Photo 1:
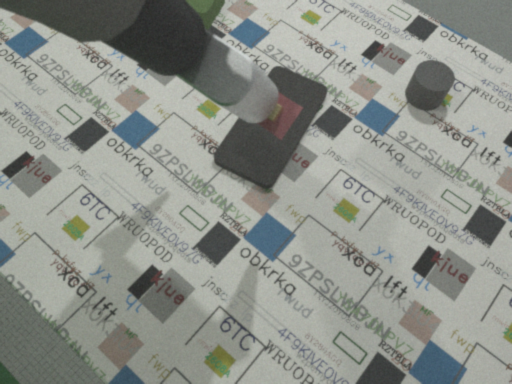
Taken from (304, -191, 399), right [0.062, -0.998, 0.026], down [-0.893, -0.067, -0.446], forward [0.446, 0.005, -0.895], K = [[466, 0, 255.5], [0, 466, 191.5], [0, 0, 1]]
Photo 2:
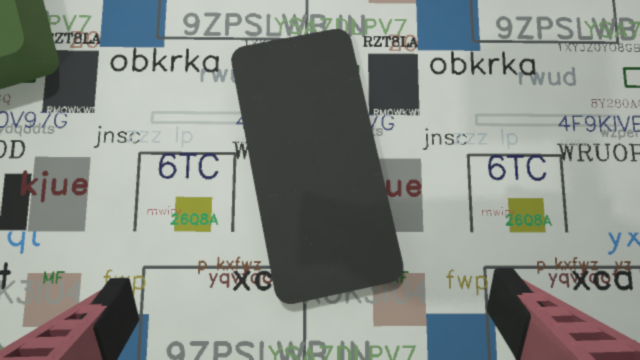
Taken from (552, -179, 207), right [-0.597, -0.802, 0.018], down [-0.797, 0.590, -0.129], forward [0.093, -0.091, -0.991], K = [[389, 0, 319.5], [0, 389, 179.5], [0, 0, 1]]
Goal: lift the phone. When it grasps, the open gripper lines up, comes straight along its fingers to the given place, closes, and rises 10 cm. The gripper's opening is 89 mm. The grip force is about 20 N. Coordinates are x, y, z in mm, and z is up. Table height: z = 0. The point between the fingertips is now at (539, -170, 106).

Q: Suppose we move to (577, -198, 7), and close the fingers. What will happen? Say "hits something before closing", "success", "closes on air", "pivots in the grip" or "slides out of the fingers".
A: success
